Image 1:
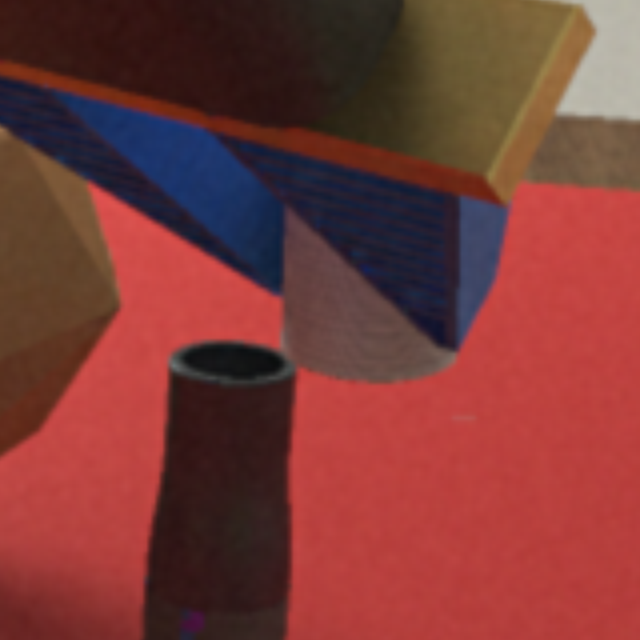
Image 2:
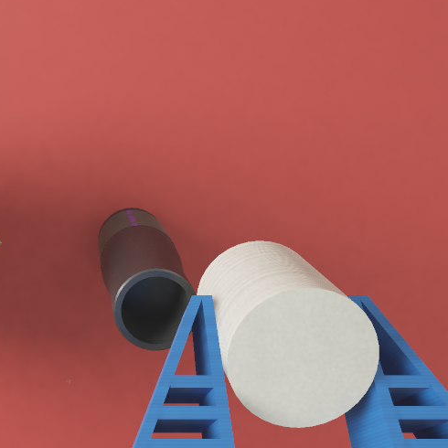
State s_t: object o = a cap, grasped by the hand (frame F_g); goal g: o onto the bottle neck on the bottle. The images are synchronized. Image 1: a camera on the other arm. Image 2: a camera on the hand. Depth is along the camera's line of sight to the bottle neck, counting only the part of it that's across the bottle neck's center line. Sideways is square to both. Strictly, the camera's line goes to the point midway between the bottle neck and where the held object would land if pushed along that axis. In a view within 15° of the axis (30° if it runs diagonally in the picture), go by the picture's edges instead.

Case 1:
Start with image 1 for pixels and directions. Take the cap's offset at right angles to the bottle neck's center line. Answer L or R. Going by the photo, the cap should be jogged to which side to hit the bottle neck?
L

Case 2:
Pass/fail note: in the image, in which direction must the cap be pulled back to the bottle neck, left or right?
Left

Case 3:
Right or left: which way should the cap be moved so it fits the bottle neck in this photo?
left

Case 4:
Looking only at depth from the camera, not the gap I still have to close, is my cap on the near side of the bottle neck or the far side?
It's on the near side.

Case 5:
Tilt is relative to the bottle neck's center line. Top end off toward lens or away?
toward

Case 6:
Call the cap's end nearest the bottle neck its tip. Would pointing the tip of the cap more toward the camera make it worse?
No

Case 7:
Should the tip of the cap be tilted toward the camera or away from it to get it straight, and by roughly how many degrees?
Toward the camera, 3°
